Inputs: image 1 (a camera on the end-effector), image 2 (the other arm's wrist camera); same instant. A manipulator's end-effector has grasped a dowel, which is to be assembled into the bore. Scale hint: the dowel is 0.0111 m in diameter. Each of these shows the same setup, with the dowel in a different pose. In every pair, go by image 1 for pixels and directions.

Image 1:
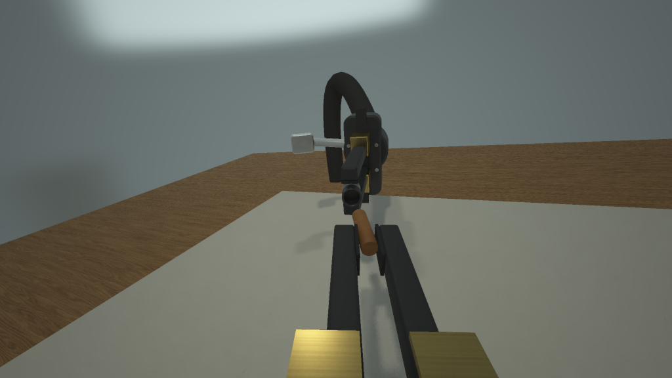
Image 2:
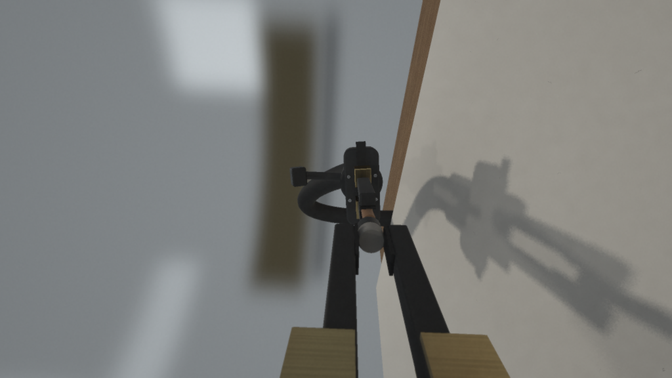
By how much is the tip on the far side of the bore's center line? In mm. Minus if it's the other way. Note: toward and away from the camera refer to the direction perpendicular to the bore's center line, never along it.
3
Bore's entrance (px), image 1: (351, 198)
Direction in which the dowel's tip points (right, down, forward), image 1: [-0.07, -0.37, 0.93]

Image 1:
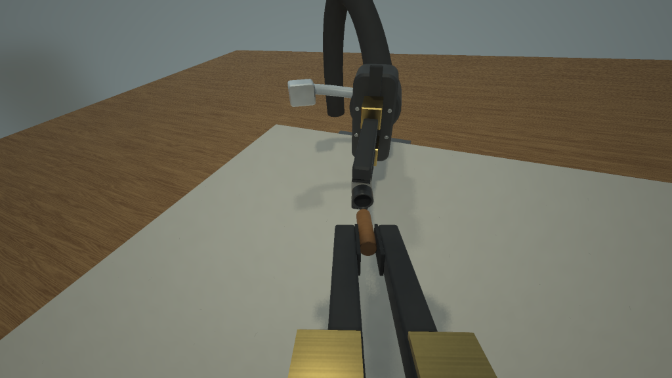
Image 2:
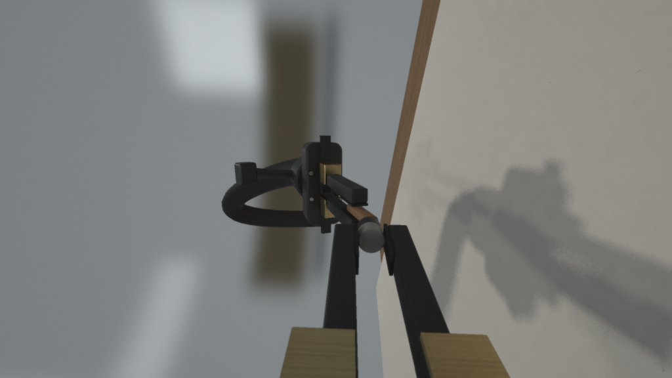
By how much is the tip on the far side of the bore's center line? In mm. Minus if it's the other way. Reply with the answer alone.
4
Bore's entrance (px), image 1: (362, 201)
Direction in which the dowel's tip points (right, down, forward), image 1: [0.03, -0.37, 0.93]
